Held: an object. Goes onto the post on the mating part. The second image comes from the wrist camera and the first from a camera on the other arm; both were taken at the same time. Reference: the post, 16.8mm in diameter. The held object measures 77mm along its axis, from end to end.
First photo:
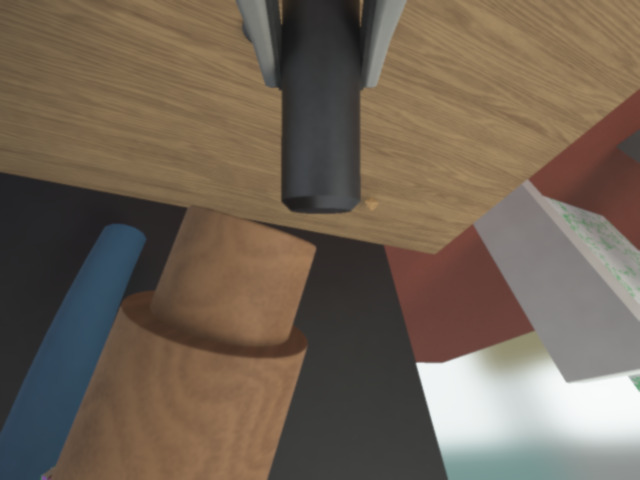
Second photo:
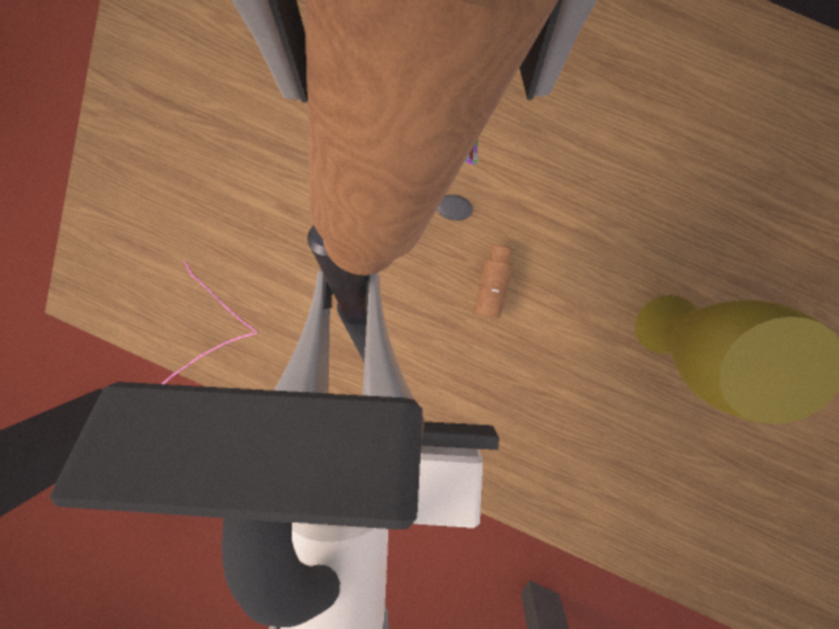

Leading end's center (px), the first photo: (256, 228)
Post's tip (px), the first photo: (320, 211)
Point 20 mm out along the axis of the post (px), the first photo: (320, 305)
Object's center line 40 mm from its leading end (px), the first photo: (178, 452)
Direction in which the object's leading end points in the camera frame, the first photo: [0.30, -0.95, 0.13]
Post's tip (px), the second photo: (330, 231)
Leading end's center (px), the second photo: (361, 240)
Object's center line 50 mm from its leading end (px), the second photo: (396, 111)
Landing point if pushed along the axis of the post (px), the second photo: (363, 247)
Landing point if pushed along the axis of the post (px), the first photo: (256, 208)
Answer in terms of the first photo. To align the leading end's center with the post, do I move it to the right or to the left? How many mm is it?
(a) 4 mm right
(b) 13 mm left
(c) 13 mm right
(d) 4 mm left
c
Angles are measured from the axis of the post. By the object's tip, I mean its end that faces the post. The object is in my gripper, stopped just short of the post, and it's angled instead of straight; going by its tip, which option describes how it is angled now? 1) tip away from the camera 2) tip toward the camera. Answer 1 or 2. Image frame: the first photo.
1
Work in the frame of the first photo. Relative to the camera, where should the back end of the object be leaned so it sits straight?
Away from the camera
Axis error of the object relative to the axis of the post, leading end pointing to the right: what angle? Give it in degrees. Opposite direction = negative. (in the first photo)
18
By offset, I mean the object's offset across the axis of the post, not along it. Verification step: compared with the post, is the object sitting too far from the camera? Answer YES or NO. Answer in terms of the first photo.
NO
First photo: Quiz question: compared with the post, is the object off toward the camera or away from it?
Toward it
